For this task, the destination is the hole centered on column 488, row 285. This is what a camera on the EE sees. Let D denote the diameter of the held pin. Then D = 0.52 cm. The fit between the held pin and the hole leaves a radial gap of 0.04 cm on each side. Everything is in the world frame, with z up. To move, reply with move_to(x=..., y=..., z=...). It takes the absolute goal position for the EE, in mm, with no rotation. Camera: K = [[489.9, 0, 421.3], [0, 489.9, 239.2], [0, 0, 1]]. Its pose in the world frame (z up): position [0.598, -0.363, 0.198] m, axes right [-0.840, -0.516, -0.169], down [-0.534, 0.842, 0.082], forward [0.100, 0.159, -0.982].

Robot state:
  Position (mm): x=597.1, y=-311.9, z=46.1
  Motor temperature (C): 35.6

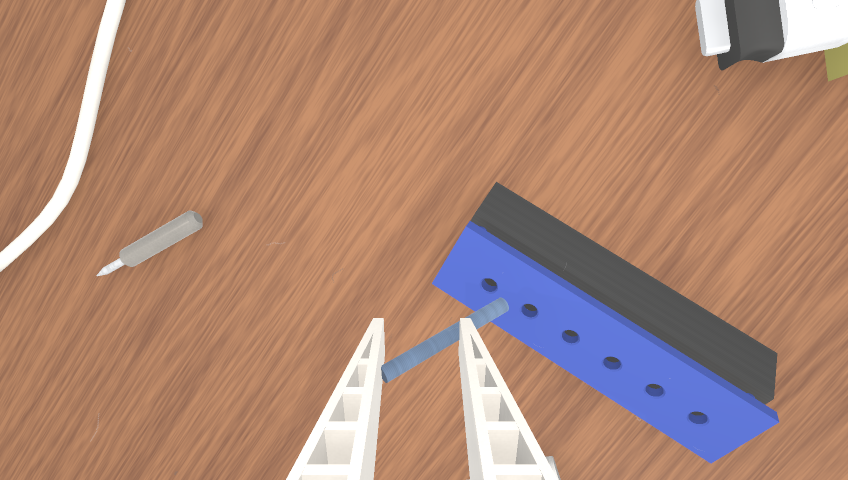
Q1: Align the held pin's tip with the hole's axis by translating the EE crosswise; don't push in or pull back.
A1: move_to(x=603.7, y=-305.9, z=43.0)
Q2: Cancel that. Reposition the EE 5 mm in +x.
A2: move_to(x=602.1, y=-311.9, z=46.1)
